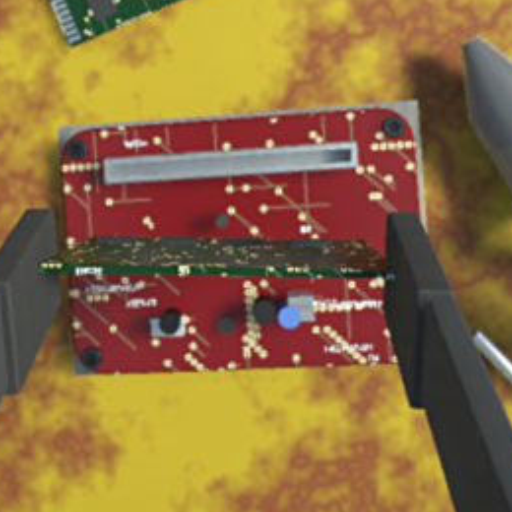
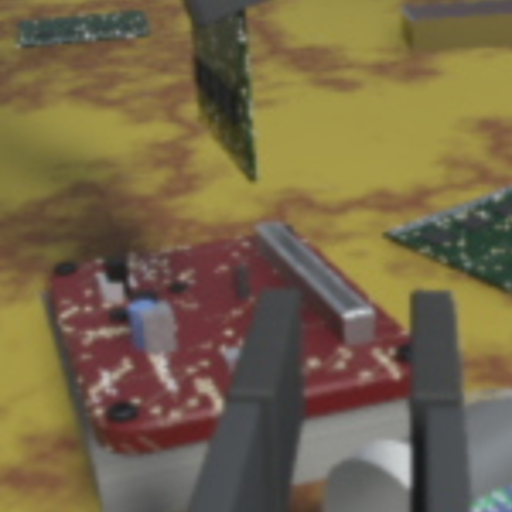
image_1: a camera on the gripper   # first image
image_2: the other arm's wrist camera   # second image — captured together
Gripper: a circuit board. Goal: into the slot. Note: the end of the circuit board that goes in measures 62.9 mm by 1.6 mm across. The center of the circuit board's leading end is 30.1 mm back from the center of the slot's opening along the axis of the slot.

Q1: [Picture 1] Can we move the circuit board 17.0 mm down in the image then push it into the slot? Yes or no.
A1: No. That move goes the wrong way. Turn the circuit board 4° counterclockwise, as seen from its tail end. Move the circuit board 17.0 mm up in the image. Then push it straight in.
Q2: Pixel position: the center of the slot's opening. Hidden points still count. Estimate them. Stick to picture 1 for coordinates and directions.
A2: (228, 163)
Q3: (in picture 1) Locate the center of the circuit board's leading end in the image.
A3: (226, 240)
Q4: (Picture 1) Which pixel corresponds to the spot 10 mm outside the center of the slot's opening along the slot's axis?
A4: (227, 164)
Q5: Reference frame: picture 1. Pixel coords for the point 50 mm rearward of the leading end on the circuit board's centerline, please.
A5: (213, 270)
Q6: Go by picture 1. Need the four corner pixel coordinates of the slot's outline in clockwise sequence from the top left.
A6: (109, 164), (351, 148), (352, 161), (110, 177)
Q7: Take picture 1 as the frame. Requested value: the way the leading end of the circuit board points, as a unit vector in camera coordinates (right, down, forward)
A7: [0.13, 0.02, 0.99]
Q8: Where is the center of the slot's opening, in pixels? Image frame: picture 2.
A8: (306, 262)
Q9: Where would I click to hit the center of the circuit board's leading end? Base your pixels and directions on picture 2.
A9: (224, 148)
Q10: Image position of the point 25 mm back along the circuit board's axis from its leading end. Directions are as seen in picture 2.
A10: (216, 37)
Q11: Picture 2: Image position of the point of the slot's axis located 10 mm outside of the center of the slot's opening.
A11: (303, 221)
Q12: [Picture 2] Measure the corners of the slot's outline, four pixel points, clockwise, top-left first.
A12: (260, 225), (274, 223), (363, 308), (347, 311)
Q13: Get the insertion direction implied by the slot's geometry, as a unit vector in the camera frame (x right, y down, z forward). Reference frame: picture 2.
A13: [0.08, 0.96, 0.27]
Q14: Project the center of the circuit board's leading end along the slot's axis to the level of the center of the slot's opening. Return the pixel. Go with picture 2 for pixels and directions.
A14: (236, 273)
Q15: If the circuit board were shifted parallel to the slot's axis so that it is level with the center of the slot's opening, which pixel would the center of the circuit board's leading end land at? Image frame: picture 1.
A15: (230, 226)
